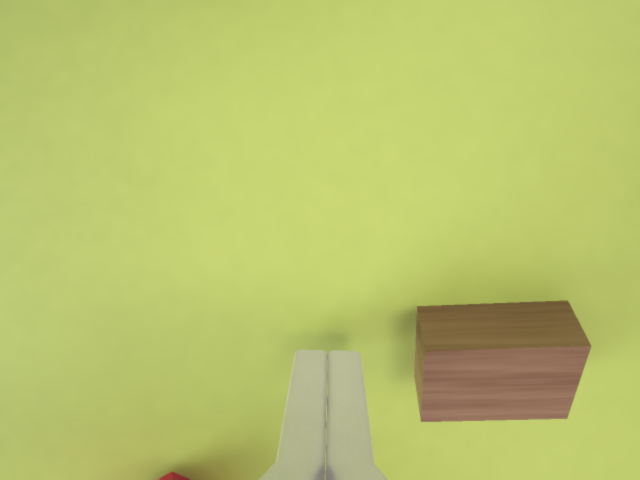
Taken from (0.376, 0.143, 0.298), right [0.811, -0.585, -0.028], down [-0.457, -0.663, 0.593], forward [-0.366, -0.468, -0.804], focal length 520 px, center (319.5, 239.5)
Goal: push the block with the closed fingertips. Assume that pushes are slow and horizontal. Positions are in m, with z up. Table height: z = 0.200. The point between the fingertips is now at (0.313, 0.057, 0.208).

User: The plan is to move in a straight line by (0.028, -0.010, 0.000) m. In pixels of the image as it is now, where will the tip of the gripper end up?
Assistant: (441, 344)

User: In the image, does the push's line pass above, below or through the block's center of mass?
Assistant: Above it

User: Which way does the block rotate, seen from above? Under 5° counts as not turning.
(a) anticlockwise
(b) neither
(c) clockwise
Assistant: c

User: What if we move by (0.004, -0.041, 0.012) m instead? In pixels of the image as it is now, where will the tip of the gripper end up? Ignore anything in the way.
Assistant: (425, 472)
